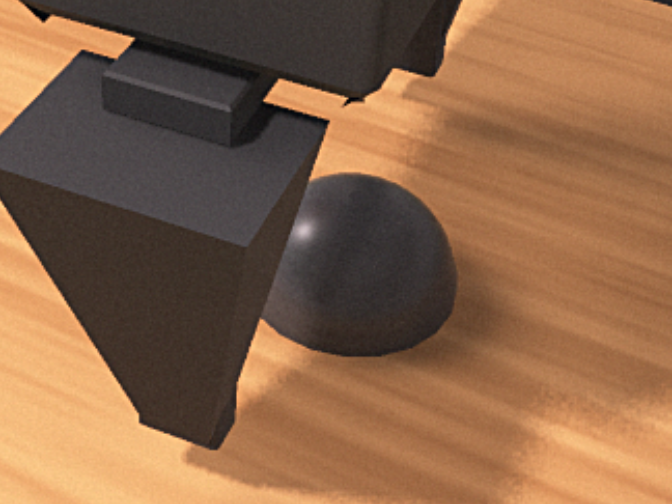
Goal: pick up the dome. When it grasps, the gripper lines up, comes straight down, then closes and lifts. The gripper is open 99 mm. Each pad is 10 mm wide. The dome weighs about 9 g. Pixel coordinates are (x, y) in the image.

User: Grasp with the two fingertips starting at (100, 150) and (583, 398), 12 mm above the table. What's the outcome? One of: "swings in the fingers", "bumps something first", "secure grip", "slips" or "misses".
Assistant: slips
